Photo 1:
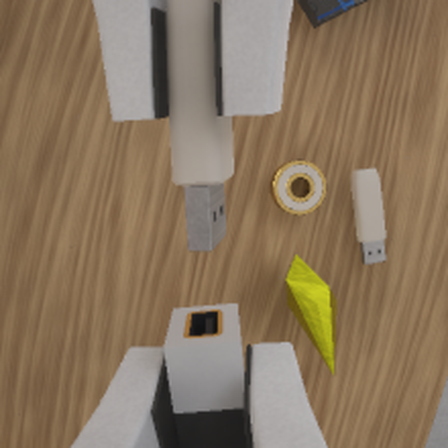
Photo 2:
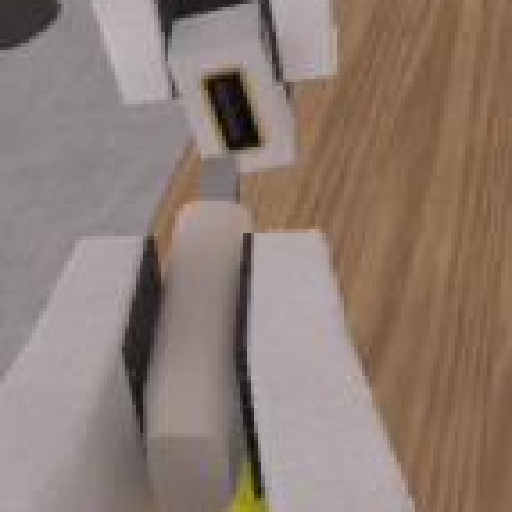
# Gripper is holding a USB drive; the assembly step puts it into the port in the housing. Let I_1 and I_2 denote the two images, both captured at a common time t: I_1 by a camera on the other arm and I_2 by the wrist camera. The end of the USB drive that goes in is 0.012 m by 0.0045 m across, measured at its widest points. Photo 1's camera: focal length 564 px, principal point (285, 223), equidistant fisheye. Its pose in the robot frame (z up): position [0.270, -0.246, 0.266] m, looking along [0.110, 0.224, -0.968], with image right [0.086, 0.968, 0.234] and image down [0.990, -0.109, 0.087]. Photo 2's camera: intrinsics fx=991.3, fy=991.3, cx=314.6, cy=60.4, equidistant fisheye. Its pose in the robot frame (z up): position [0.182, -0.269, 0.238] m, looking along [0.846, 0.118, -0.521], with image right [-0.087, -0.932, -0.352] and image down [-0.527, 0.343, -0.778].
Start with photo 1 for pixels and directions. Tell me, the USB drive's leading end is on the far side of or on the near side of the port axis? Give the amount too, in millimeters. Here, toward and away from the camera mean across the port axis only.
3.3 mm to the far side
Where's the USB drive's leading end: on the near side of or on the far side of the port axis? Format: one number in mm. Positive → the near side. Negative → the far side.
-3.3
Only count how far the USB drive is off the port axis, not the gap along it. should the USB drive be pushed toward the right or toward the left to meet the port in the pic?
toward the left
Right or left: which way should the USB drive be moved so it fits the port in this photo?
left
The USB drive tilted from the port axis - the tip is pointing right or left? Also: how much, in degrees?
2 degrees left
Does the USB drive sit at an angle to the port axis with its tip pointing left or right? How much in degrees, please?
2 degrees left
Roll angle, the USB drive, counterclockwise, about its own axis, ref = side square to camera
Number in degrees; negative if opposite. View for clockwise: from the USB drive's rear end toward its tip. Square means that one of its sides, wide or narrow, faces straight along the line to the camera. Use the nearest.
-15
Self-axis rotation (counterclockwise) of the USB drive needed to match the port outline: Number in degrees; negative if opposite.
13
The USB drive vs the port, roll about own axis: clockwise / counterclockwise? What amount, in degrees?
13 degrees clockwise
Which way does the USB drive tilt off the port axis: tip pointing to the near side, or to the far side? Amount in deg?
3 degrees to the far side
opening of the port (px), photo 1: (203, 323)
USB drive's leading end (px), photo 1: (208, 243)
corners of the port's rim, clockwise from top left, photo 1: (191, 313), (217, 311), (217, 334), (188, 336)
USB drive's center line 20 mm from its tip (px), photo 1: (202, 135)
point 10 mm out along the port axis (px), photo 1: (198, 272)
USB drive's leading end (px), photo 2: (223, 194)
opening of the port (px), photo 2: (233, 112)
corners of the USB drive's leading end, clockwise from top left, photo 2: (203, 155), (238, 155), (242, 231), (208, 231)
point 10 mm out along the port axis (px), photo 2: (232, 150)
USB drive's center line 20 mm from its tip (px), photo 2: (211, 288)
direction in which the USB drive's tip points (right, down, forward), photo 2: [-0.01, -0.43, 0.90]
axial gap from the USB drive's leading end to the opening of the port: 14.5 mm
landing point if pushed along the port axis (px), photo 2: (225, 136)
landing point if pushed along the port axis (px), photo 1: (215, 316)
